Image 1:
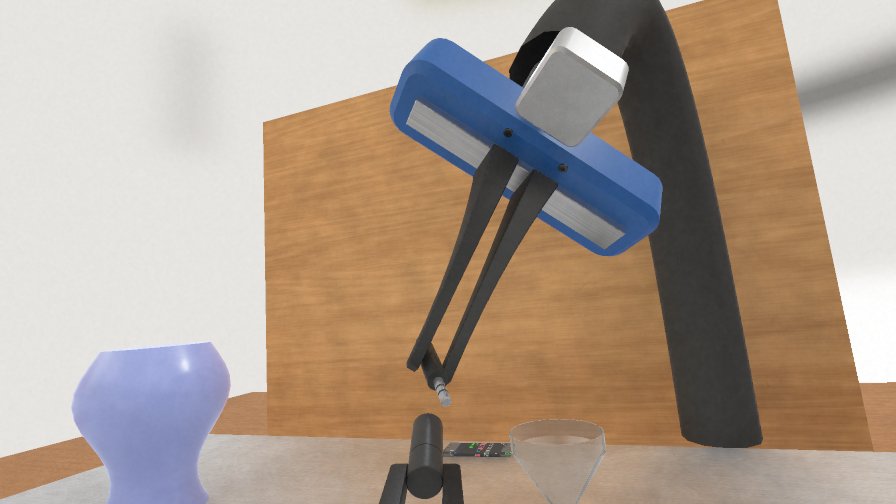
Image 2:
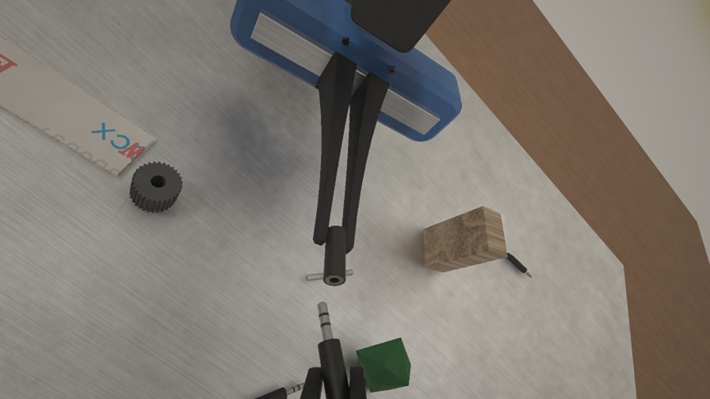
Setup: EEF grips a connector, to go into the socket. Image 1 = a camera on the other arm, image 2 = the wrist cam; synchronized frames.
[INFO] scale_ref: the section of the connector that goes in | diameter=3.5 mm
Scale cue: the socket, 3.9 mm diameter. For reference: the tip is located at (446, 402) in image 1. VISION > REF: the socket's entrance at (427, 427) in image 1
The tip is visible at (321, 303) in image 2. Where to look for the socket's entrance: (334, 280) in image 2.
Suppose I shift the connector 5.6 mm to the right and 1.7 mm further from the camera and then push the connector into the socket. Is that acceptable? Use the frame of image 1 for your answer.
No. That move goes the wrong way. Swing the connector's tail end 12.4° to the right and 3.7° further from the camera, pivoting on its tip. Shift the connector 5.6 mm to the left and 1.7 mm further from the camera. Then push it straight in.
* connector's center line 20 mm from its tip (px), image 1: (434, 372)
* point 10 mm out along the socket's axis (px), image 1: (428, 409)
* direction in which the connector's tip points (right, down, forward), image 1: [0.23, 0.20, -0.95]
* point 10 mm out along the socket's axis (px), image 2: (333, 304)
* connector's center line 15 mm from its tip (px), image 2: (329, 346)
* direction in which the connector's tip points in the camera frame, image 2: [-0.23, -0.73, 0.64]
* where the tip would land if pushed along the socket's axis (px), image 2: (323, 274)
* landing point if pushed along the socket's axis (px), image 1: (447, 422)
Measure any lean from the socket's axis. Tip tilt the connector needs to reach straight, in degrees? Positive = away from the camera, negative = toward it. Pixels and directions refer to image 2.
+2.1°
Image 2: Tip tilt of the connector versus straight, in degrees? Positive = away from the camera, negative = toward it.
-2.1°
